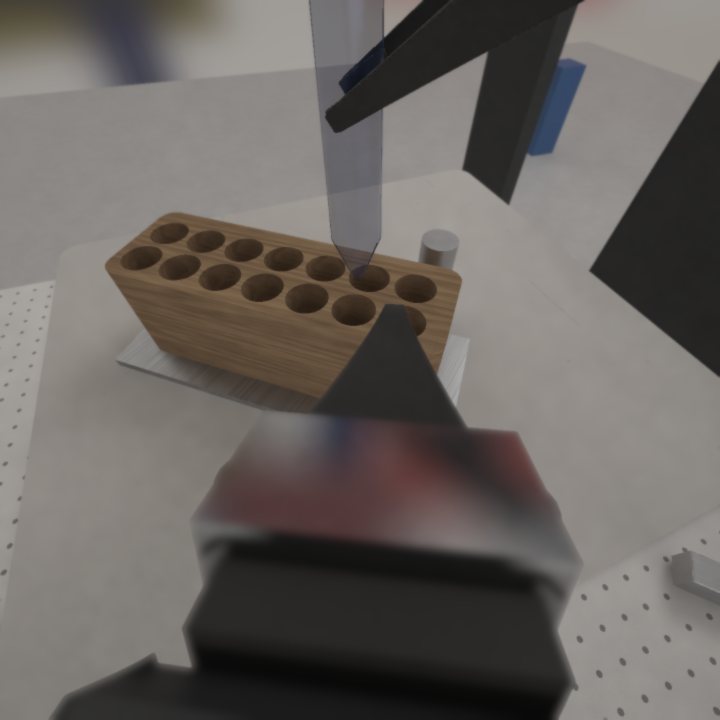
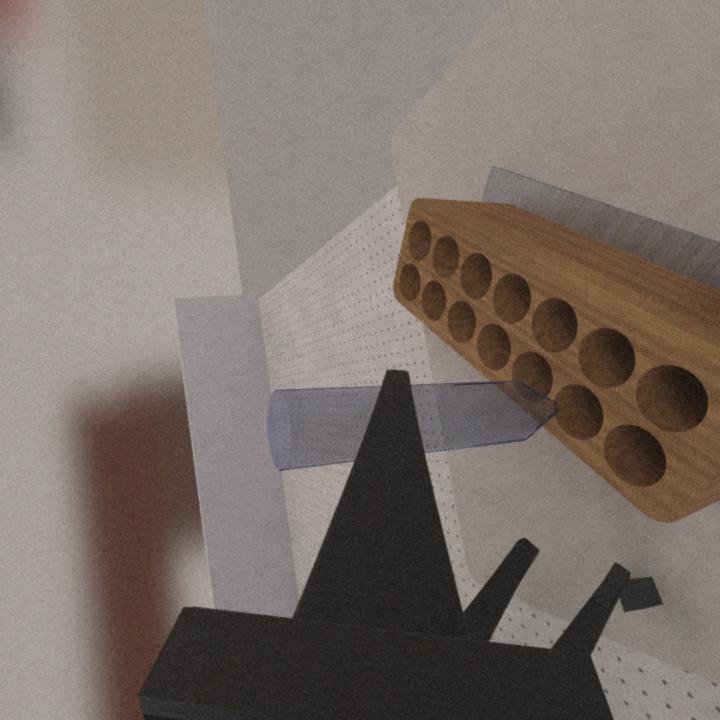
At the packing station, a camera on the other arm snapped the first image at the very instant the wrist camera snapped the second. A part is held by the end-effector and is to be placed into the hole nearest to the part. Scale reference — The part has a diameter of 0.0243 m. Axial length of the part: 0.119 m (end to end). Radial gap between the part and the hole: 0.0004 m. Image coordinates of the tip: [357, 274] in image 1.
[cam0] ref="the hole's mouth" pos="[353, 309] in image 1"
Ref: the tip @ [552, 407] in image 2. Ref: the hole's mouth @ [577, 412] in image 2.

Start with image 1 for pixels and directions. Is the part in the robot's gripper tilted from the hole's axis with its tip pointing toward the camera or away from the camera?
Toward
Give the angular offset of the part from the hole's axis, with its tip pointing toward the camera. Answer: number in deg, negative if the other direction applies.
6
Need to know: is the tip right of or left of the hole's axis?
Right
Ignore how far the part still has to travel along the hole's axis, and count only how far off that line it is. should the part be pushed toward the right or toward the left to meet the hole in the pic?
toward the left
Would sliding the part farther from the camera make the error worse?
Yes
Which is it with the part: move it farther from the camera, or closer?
Move it closer to the camera, 5.9 mm.
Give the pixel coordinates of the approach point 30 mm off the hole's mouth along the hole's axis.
[353, 265]
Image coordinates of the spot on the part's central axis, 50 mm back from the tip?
[353, 174]
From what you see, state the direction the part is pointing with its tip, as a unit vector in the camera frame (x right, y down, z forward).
[0.03, 0.69, 0.73]
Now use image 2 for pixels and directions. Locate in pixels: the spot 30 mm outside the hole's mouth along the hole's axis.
[529, 423]
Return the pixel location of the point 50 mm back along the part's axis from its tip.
[458, 415]
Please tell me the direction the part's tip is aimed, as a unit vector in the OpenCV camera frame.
[0.89, -0.01, 0.45]
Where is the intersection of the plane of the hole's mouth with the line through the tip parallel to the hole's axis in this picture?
[583, 400]
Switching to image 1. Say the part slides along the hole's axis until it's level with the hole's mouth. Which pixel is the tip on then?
[357, 302]
